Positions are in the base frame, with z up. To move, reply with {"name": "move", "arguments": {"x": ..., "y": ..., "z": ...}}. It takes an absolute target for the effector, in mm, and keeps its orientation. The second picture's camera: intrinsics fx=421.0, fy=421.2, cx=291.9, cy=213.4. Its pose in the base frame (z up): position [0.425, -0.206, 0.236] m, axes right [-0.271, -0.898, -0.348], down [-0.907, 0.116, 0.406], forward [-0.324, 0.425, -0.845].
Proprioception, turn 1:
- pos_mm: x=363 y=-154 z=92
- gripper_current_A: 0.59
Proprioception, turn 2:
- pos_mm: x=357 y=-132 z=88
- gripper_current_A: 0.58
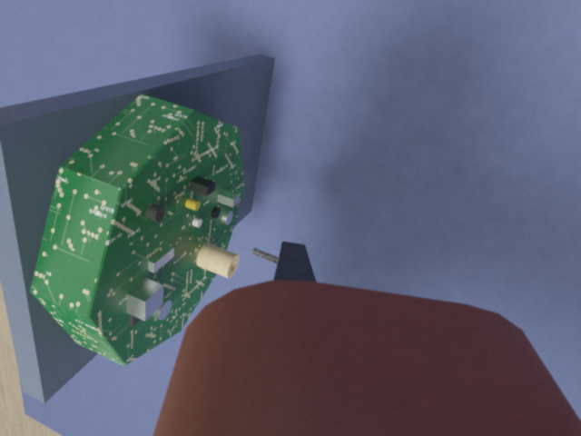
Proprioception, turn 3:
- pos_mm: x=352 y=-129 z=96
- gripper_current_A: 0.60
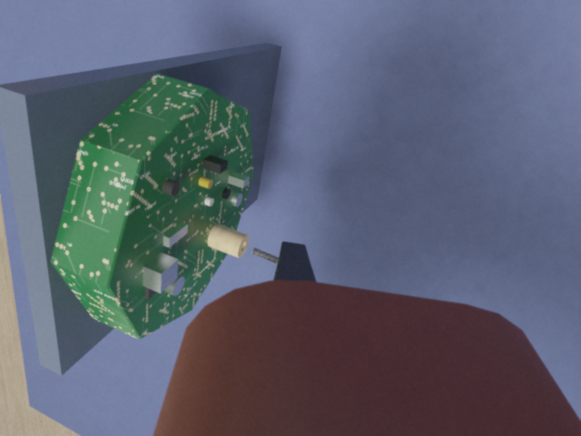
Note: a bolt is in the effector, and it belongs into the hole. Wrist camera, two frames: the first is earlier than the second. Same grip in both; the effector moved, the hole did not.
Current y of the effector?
-129
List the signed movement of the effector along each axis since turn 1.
x=-11 y=25 z=4
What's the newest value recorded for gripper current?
0.60 A
